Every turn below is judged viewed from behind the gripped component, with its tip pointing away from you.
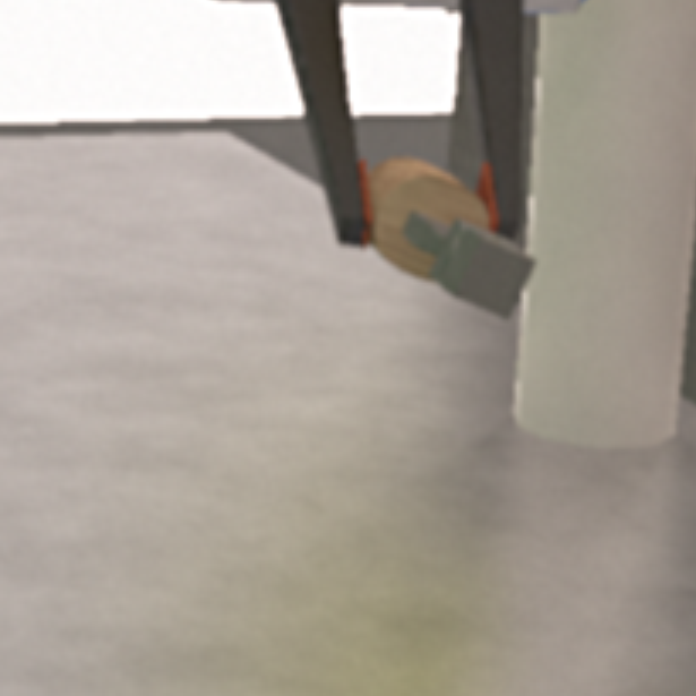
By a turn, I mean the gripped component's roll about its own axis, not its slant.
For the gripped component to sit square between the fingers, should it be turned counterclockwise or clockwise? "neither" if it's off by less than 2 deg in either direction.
clockwise
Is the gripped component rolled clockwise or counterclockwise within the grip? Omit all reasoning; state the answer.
counterclockwise
